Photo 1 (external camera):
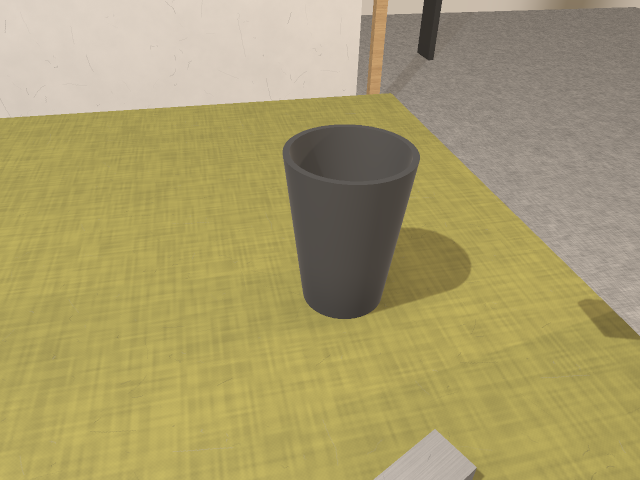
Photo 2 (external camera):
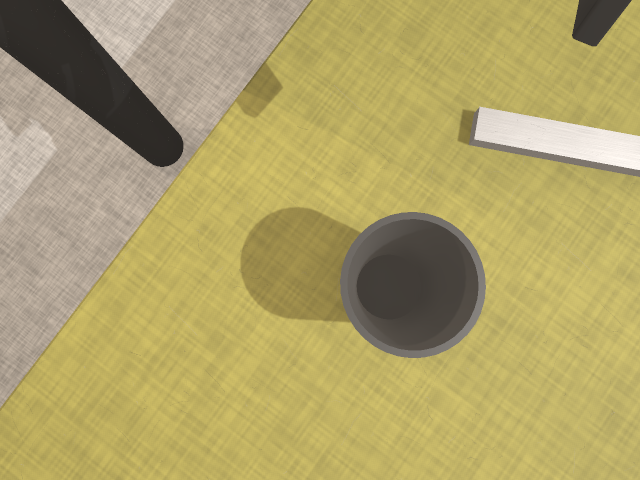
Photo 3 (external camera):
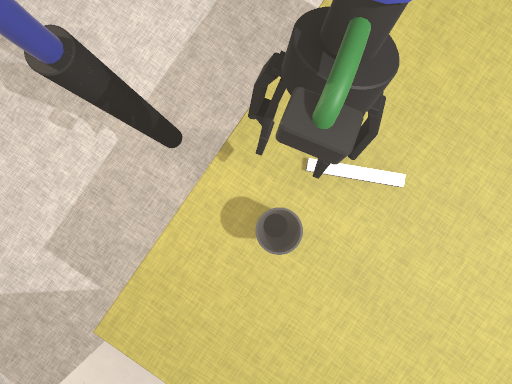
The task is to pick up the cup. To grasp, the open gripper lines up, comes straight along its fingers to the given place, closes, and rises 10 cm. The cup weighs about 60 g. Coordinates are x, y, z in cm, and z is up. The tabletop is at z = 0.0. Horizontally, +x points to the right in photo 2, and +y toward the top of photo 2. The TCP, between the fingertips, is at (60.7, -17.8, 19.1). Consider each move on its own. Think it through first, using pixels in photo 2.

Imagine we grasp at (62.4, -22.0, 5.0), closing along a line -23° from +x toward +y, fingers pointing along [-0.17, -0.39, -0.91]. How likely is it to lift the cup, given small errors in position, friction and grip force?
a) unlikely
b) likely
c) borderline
Open fingertips: (389, 168) and (491, 211)
Their height above the table: 5.0 cm
Way in: clear.
Between the pads: nothing. They close 2.0 cm to the side of it.
Answer: a

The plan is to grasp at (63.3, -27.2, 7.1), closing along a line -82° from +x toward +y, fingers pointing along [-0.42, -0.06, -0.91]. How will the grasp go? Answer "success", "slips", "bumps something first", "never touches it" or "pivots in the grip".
Open fingertips: (460, 220) and (479, 339)
Their height above the table: 7.1 cm
Way in: clear.
The fingers overlap it by 2.2 cm from their tips.
They meet a corner or a slope.
That's too steep for friction to hold.
Answer: slips
